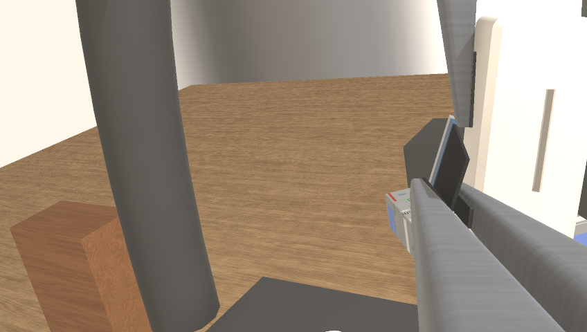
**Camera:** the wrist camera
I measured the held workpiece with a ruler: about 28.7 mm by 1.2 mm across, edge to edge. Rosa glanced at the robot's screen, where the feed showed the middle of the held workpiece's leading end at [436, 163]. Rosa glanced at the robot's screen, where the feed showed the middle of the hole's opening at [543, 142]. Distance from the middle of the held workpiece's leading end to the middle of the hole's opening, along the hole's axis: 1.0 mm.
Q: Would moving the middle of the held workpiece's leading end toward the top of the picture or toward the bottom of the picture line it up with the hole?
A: up
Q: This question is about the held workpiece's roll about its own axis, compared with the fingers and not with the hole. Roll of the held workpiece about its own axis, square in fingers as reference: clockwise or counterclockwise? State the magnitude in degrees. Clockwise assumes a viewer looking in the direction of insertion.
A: clockwise, 10°
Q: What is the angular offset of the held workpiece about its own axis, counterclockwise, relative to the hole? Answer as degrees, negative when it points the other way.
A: -11
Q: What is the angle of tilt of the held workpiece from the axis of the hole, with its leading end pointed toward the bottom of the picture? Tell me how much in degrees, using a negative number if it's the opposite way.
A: -1
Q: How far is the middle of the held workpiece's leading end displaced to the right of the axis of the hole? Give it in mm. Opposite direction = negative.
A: -29.9
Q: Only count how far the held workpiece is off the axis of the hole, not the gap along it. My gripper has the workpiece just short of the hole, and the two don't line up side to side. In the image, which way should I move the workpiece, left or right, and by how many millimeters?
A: Right, 29.9 mm
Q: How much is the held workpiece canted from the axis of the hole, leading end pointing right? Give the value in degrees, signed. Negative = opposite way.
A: 11
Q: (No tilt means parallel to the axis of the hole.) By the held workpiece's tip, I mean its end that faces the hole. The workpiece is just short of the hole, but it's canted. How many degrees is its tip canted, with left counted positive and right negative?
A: -11°
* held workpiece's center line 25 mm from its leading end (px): [442, 195]
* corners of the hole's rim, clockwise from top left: [546, 89], [554, 89], [539, 192], [532, 192]
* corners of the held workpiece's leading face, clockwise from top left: [449, 114], [453, 115], [424, 209], [420, 208]
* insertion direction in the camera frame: [-0.02, -0.29, 0.96]
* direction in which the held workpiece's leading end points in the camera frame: [0.17, -0.31, 0.94]
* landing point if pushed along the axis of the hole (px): [435, 162]
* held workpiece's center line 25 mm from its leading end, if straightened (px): [463, 193]
